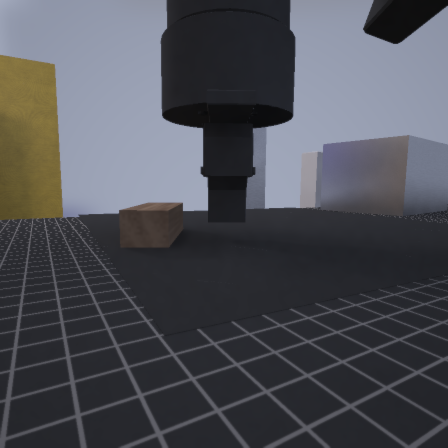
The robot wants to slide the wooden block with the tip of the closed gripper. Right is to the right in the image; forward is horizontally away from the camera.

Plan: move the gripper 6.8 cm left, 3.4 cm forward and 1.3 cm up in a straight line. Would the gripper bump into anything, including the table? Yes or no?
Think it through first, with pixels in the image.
Path of the gripper's tip: [226, 221] to [133, 197]
Height above the table: 1.1 cm to 2.4 cm
After 2.2 cm, a finger hits the wooden block at [177, 205].
Answer: Yes
